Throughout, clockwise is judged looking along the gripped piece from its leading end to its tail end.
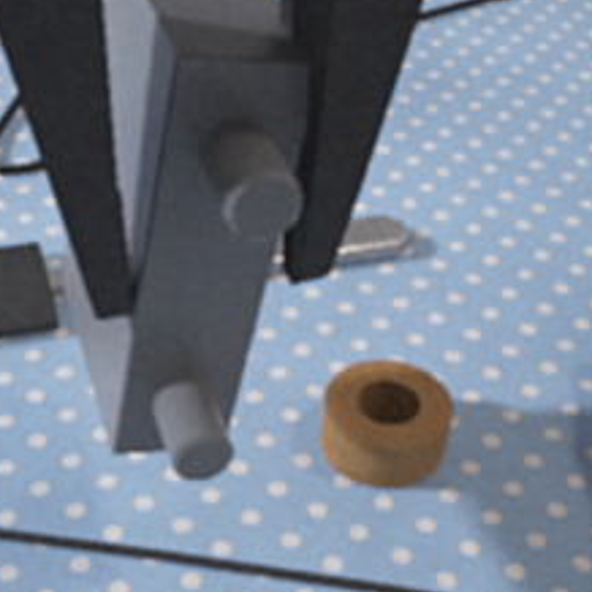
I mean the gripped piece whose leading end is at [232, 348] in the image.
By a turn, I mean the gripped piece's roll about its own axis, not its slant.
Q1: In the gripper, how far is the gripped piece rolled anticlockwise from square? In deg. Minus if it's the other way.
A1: -12
